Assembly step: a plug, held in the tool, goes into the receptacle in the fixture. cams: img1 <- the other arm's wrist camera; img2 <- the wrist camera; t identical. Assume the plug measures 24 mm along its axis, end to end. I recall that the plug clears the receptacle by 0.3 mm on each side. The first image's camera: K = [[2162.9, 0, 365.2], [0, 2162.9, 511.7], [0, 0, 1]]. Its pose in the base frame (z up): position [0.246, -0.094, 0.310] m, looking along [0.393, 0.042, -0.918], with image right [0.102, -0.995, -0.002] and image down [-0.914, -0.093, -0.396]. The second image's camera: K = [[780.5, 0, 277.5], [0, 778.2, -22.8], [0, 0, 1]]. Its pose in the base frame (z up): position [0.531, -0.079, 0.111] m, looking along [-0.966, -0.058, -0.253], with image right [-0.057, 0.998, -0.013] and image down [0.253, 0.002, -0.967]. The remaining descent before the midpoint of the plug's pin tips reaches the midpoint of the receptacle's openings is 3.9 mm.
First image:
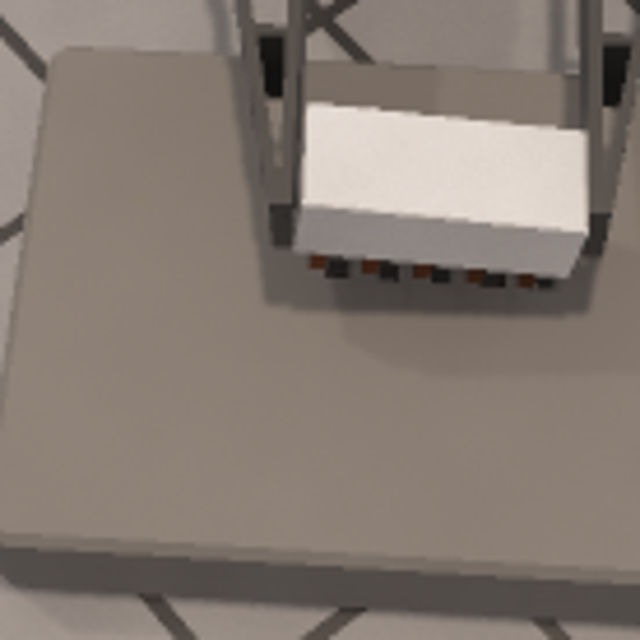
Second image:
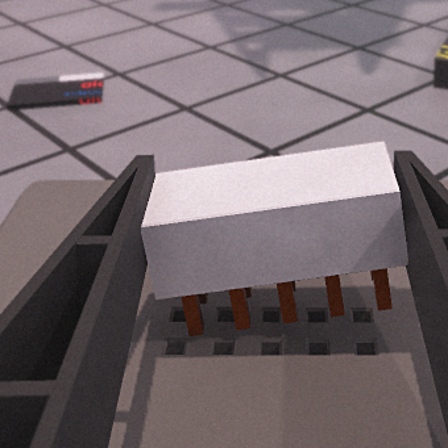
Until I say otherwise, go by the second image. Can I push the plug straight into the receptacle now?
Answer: Not yet. Tilt the plug's top 8 degrees right, pivoting on its leading end. Move the plug 3 mm left and 2 mm to the near side. Then guide it straight in.
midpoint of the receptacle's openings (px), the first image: [442, 250]
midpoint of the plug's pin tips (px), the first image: [421, 248]
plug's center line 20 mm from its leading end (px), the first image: [443, 180]
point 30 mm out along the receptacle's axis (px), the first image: [449, 143]
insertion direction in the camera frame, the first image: [0.00, 0.40, 0.92]
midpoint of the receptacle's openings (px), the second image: [270, 330]
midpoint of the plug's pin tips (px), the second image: [289, 302]
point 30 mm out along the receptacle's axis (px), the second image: [268, 173]
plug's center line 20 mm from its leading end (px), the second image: [272, 200]
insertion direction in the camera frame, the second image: [0.01, 0.97, 0.25]
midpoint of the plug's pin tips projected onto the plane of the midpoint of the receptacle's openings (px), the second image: [289, 321]
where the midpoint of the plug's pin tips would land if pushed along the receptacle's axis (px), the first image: [421, 261]
